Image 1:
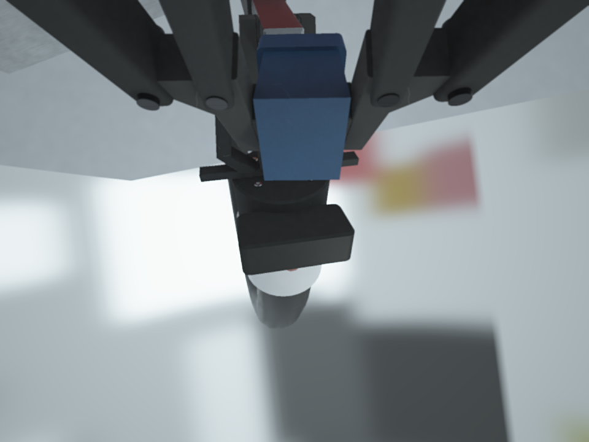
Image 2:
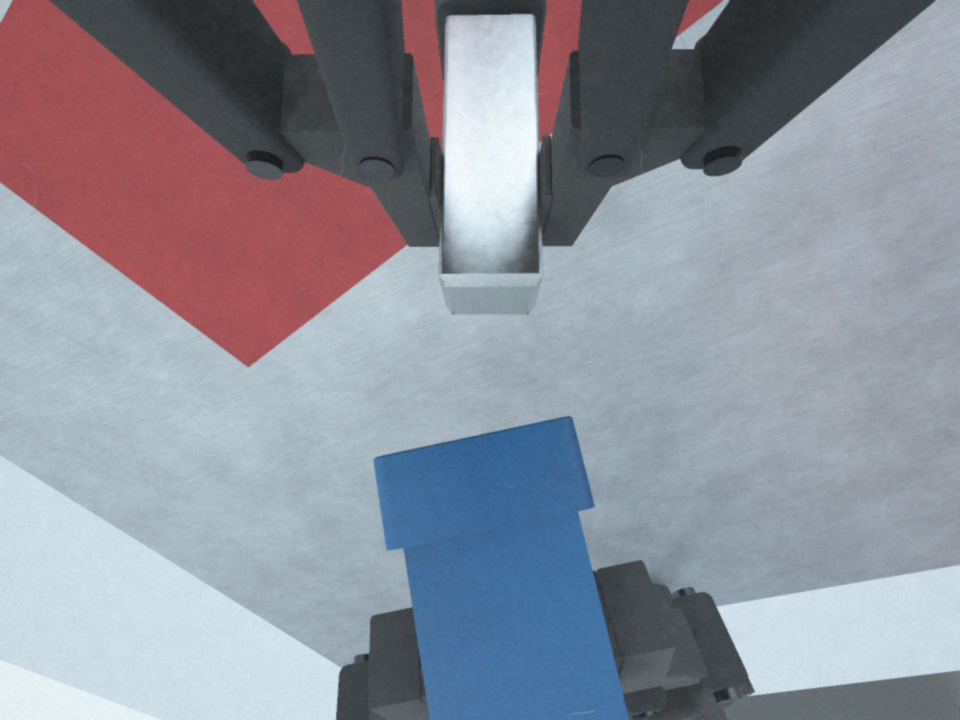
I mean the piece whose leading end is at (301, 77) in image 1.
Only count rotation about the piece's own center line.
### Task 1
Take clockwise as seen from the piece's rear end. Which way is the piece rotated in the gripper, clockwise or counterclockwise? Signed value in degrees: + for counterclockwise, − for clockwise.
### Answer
0
